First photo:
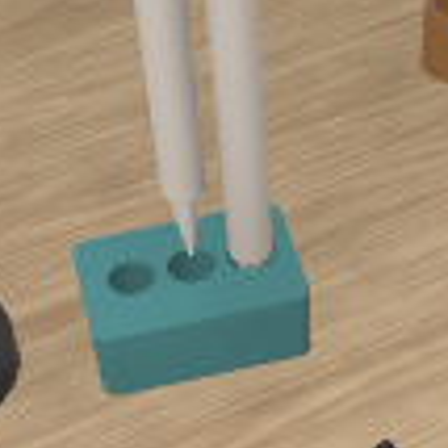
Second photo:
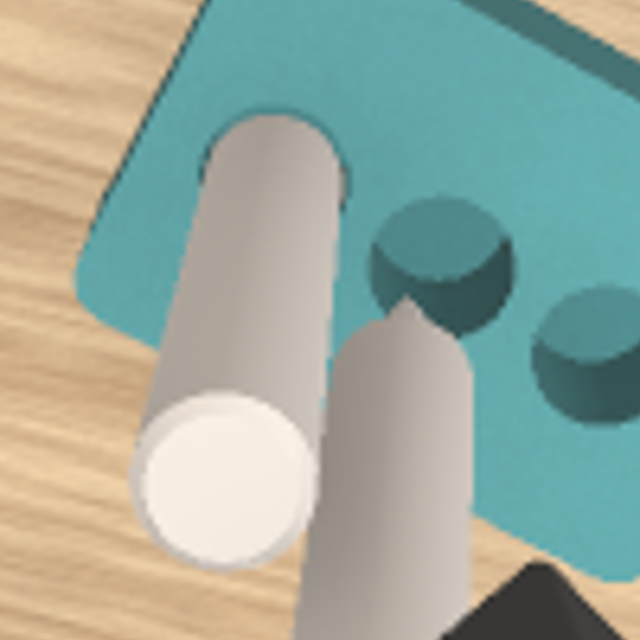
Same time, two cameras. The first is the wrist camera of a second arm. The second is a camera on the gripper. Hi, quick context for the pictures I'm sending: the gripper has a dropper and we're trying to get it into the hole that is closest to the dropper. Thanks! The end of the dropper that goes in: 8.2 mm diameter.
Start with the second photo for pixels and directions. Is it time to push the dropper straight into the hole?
No. Move the dropper 2.9 mm right and 3.3 mm towards the camera. Then slide it straight in.
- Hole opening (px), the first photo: [191, 265]
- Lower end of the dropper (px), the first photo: [191, 253]
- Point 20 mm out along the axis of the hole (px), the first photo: [183, 202]
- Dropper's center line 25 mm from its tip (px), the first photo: [181, 171]
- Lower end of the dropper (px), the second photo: [407, 308]
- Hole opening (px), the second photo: [441, 269]
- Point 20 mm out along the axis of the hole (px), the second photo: [444, 337]
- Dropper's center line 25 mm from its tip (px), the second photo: [399, 405]
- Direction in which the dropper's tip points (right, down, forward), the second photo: [0.02, -0.42, 0.91]
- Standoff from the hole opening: 0.2 mm
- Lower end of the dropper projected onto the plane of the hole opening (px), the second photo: [407, 307]
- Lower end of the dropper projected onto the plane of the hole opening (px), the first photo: [191, 253]
